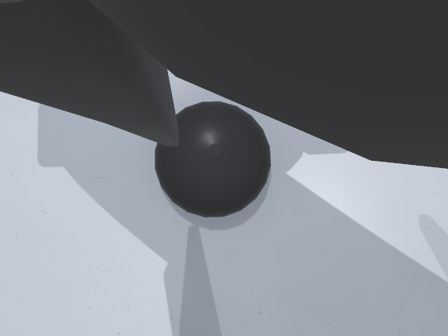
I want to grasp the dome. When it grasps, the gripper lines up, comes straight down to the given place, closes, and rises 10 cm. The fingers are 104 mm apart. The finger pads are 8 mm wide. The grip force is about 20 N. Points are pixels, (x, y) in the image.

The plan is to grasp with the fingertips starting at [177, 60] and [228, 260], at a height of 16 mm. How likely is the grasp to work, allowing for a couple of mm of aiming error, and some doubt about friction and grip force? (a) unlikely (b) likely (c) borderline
c
